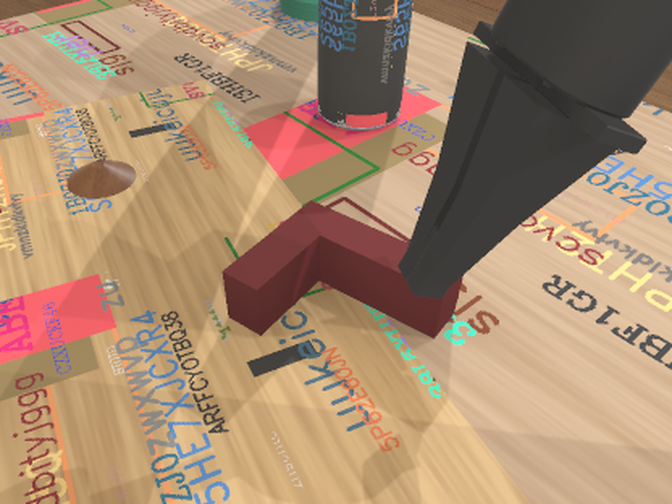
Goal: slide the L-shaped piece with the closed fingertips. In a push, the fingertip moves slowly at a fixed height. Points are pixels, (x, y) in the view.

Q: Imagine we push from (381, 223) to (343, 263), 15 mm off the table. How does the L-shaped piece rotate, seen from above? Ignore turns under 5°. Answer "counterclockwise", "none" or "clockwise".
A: none
